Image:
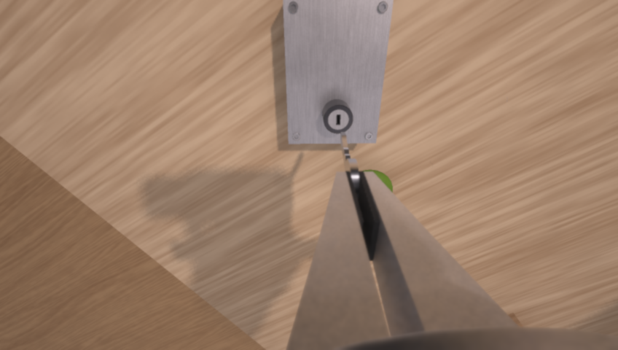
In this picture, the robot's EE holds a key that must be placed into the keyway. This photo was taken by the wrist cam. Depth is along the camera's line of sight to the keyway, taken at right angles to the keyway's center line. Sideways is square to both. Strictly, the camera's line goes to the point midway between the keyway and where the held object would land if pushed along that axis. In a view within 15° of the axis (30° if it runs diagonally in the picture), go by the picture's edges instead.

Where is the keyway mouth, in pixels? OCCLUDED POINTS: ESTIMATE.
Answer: (338, 119)
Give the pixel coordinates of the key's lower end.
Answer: (342, 133)
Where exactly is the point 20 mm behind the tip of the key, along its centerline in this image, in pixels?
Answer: (346, 156)
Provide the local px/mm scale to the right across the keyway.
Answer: 1.7
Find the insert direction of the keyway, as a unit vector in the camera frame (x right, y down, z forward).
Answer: [-0.02, -0.49, 0.87]
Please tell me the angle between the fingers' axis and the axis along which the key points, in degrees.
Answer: 7.7
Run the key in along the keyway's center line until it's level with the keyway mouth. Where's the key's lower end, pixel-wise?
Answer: (337, 118)
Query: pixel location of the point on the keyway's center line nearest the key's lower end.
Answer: (343, 134)
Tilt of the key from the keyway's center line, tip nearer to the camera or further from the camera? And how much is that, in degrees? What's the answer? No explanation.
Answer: 9.7 degrees nearer
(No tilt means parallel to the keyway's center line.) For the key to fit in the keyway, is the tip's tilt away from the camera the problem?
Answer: No
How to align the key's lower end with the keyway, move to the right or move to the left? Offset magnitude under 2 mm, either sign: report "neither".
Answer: neither
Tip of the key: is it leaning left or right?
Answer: Right.
